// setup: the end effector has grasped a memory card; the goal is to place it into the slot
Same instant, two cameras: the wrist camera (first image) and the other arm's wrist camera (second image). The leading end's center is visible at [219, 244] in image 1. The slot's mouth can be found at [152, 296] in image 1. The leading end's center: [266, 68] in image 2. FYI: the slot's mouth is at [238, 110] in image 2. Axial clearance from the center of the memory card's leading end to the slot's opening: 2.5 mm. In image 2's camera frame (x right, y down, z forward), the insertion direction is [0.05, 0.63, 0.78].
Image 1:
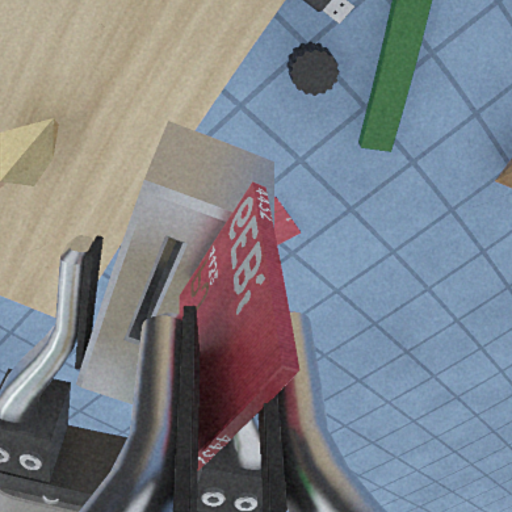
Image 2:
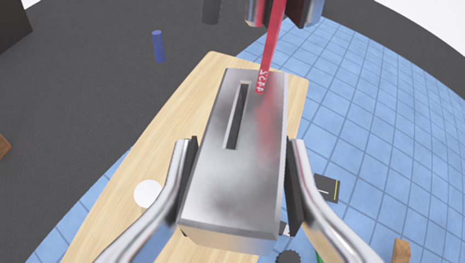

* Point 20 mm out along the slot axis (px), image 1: [128, 386]
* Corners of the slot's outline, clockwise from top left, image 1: [167, 239], [182, 245], [140, 343], [127, 339]
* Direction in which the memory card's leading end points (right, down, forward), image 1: [0.00, -0.71, 0.71]
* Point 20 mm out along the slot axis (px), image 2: [235, 44]
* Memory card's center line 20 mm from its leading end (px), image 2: [279, 10]
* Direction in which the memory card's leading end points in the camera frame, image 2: [-0.09, 0.59, 0.80]
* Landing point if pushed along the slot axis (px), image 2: [265, 75]
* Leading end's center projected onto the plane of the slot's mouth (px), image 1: [220, 235]
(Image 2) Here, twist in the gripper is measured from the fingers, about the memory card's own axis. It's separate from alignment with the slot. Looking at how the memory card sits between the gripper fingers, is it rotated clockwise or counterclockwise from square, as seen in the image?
Clockwise
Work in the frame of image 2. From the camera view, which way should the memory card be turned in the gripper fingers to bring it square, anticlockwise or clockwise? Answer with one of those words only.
anticlockwise
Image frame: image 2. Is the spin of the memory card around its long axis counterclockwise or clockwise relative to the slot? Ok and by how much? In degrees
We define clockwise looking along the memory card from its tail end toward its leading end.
Clockwise, 6°
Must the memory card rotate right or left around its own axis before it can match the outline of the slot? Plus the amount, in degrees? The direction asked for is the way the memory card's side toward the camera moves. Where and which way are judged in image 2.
Right, 6°
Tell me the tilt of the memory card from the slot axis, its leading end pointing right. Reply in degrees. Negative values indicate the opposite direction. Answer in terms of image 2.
-8
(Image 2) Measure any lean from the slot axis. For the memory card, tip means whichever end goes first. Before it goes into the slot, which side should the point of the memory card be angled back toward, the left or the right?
It should be angled back toward the right.
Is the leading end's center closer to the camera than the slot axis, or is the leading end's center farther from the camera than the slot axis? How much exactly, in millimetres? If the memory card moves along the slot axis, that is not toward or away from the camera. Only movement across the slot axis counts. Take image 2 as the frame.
Farther, 16 mm
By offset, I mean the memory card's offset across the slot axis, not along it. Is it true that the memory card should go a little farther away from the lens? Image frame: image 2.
No
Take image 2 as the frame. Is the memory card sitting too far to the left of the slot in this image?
No
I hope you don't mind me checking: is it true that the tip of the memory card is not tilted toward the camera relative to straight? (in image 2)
Yes
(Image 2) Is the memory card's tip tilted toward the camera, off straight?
No.
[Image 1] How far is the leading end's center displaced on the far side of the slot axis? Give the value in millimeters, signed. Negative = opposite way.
-15
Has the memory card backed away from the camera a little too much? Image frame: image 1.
No
